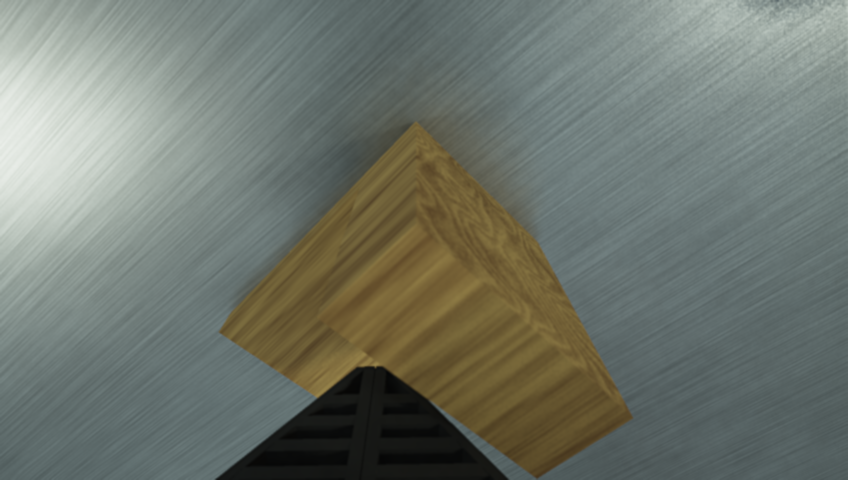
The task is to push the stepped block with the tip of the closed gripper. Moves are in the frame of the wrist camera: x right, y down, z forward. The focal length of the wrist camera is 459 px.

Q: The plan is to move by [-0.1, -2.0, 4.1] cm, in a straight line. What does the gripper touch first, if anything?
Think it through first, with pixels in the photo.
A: Path of the gripper's tip: [376, 382] to [387, 282]
Height above the table: 5.0 cm to 0.5 cm
After 0.4 cm, a finger hits the stepped block at [484, 439].
Answer: The stepped block
